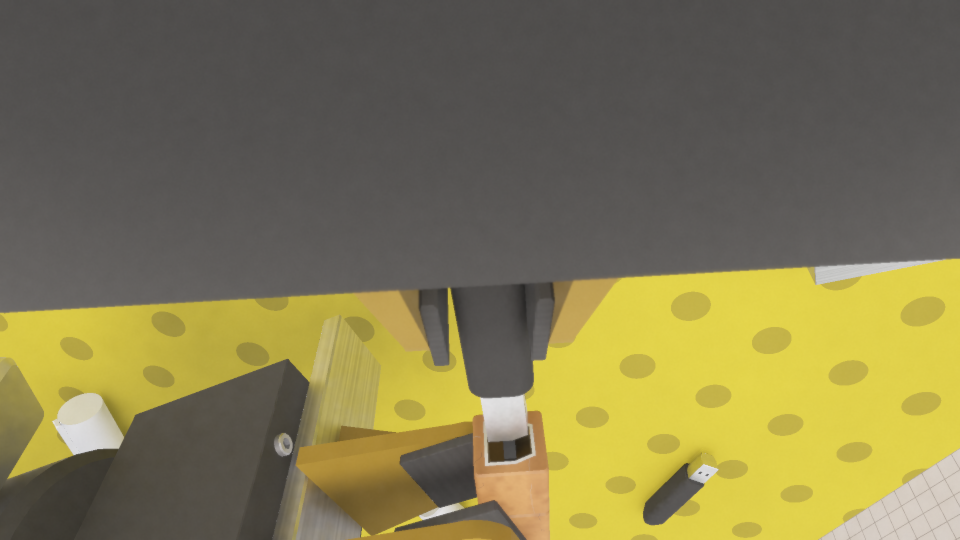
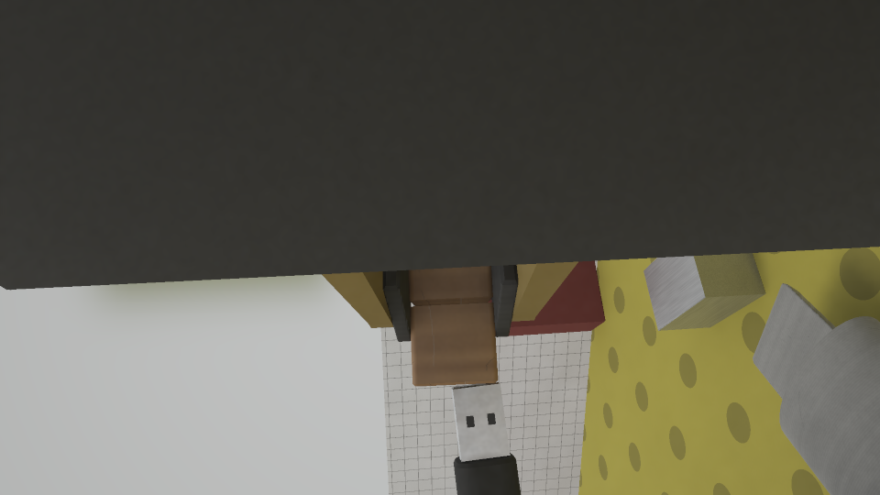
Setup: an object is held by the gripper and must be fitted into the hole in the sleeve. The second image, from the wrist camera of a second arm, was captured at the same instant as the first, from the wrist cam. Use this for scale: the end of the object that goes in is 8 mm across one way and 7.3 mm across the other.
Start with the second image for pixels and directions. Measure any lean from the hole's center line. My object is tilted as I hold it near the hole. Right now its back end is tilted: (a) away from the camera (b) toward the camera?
b
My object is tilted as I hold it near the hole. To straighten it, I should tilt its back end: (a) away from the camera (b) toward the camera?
a
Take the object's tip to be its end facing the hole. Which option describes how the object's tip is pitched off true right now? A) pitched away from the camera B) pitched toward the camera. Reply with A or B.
A
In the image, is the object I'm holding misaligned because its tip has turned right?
No
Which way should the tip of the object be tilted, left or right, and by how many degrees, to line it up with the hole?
Right, 4 degrees
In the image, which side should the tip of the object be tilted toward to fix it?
Right
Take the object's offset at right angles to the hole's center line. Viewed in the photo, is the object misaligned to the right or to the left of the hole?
Right
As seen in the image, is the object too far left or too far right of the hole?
Too far right
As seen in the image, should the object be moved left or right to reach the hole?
Left
